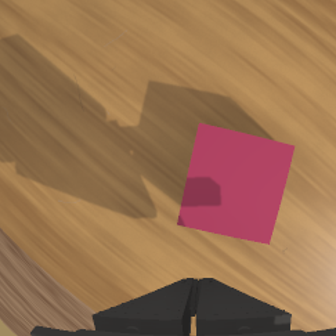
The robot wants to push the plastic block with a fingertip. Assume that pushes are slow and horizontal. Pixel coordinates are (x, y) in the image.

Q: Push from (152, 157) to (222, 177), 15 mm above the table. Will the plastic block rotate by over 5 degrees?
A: No.
